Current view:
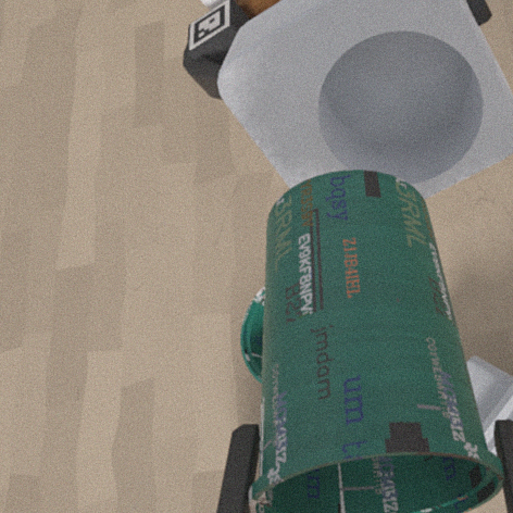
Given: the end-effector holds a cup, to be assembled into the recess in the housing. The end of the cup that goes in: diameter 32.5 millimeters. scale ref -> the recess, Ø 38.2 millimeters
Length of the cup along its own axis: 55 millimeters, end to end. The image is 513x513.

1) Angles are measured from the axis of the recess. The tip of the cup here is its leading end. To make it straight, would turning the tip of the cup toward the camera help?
No
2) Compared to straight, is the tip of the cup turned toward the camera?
Yes
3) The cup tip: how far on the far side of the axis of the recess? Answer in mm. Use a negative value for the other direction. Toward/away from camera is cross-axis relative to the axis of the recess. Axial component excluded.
+9
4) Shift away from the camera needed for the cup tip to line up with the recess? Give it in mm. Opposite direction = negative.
-9
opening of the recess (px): (400, 113)
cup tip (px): (348, 225)
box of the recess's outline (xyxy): [318, 31, 482, 184]
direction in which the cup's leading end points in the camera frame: [-0.11, -0.80, 0.58]
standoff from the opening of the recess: 33 mm
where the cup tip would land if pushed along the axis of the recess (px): (351, 149)
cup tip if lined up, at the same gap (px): (407, 184)
